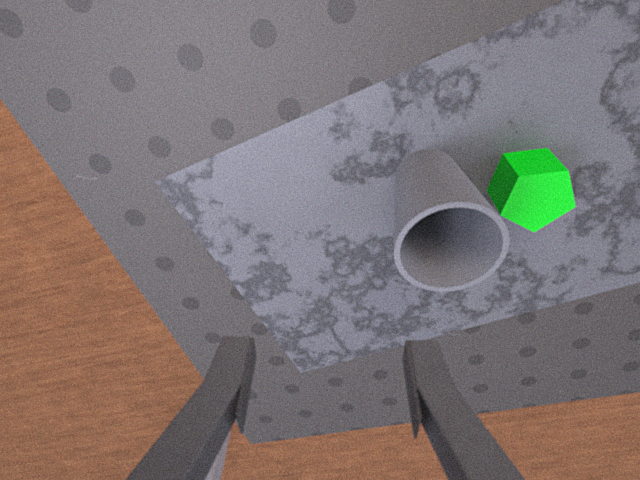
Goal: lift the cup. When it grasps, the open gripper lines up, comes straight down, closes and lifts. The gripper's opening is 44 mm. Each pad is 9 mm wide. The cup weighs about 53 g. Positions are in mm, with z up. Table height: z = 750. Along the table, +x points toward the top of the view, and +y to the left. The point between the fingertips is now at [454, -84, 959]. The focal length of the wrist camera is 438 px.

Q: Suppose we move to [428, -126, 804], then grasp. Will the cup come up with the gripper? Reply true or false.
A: false

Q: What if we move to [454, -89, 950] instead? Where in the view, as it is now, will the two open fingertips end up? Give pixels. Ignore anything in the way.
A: [275, 326] and [416, 328]

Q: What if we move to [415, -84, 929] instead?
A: [274, 351] and [383, 353]

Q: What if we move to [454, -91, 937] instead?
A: [286, 297] and [417, 299]

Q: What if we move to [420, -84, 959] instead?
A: [265, 411] and [393, 414]

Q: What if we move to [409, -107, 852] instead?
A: [333, 249] and [413, 250]

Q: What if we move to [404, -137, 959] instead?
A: [414, 441] and [536, 444]

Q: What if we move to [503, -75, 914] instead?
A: [233, 128] and [374, 129]
